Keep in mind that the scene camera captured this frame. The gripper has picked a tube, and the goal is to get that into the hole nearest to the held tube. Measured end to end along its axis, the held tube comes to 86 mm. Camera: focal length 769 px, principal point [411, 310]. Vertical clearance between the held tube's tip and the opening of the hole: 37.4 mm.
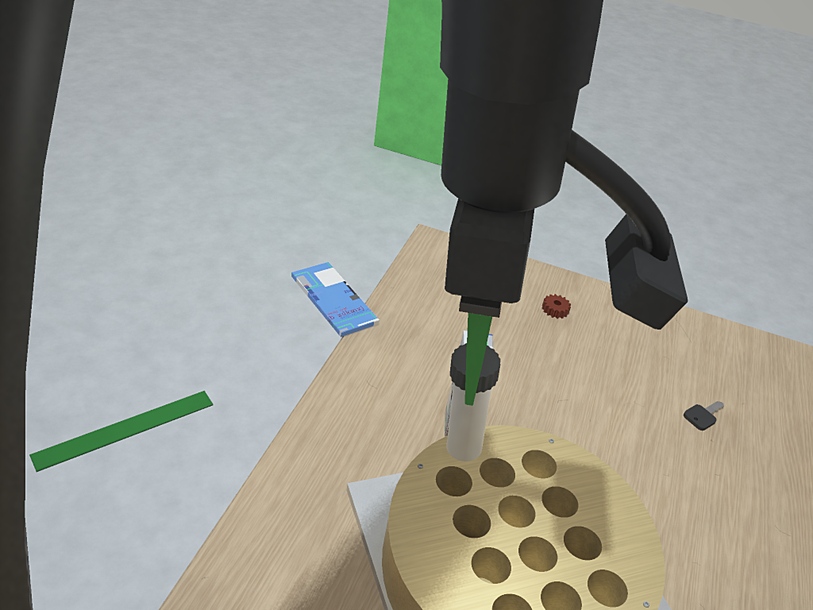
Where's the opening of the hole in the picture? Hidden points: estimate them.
[454, 481]
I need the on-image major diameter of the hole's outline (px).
37 px
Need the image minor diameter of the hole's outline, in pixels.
29 px
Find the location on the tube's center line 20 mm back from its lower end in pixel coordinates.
[466, 429]
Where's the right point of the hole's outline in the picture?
[472, 486]
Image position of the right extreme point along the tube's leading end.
[479, 451]
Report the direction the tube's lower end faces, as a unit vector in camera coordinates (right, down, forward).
[-0.04, 0.75, 0.66]
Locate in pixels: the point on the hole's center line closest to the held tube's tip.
[462, 447]
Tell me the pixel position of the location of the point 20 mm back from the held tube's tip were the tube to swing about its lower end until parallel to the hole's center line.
[469, 428]
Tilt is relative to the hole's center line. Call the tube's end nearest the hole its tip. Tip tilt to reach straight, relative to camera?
2.2° toward the camera.
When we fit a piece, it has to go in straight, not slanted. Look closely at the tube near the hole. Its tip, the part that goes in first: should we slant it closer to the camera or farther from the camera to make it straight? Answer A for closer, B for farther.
A
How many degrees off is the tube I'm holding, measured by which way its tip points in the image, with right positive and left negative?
4.5°
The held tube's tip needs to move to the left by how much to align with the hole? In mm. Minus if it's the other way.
1
